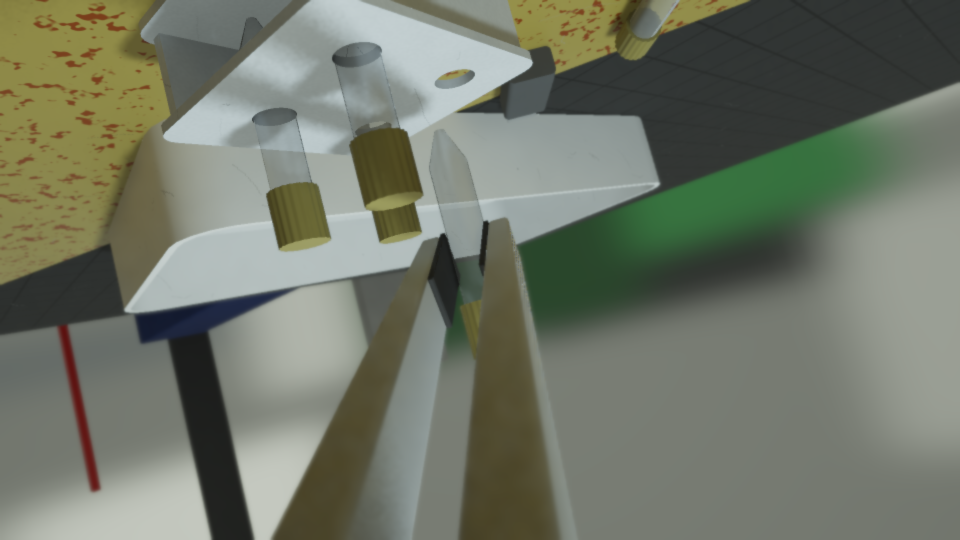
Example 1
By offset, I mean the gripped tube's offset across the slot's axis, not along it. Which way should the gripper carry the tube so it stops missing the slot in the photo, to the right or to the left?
It should carry it to the right.
